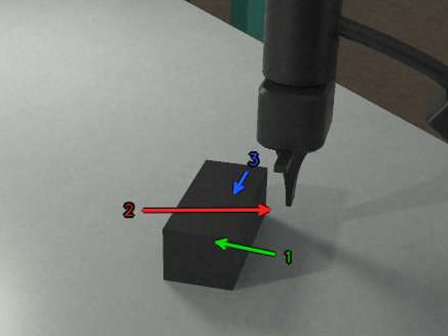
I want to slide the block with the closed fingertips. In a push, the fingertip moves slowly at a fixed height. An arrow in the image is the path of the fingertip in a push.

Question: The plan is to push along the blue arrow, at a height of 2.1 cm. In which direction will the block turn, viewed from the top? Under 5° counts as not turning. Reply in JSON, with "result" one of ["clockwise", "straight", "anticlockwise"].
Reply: {"result": "straight"}

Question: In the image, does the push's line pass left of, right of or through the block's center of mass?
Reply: Through it

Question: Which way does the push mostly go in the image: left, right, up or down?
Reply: down

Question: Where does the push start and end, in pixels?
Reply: From [246, 172] to [234, 192]
